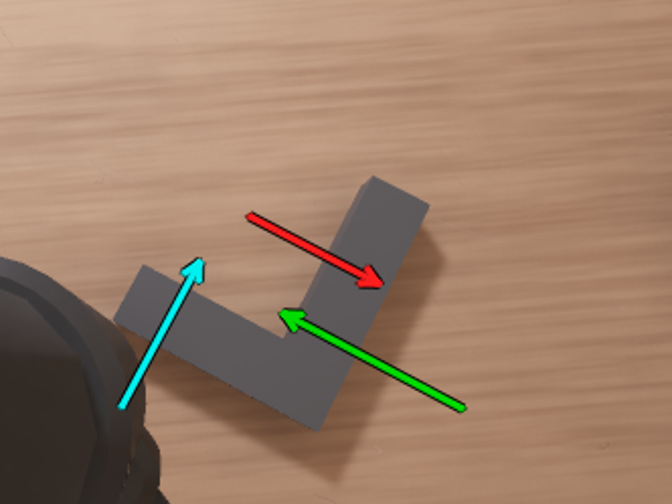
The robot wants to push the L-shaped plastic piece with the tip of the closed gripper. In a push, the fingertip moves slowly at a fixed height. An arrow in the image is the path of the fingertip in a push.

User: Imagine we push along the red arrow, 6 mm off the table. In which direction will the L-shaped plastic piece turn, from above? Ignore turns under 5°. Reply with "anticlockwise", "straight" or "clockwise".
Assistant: clockwise

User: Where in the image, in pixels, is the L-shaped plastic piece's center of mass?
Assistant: [285, 313]

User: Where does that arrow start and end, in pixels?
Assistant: From [250, 216] to [378, 283]
